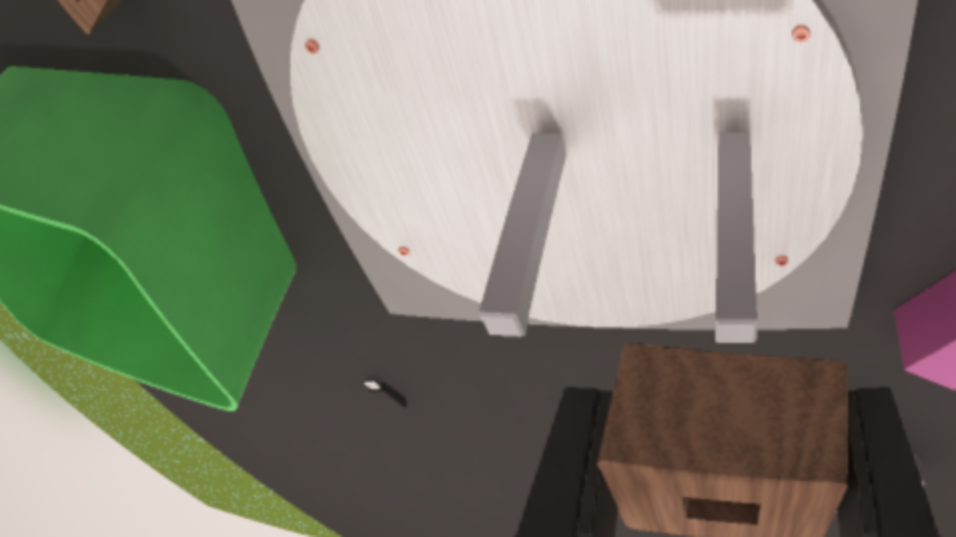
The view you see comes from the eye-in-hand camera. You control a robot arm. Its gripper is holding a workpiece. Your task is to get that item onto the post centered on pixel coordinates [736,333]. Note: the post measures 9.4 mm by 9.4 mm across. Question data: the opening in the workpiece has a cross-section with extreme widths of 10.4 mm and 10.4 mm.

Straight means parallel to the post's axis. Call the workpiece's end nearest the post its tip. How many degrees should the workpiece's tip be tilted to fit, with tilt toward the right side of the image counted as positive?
-5.7°
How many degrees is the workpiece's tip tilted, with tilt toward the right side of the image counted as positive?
5.7°
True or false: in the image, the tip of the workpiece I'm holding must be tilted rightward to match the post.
False
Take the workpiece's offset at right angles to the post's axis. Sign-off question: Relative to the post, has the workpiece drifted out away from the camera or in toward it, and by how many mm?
In toward the camera, 38.1 mm
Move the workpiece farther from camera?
Yes
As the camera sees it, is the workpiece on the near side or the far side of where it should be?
the near side
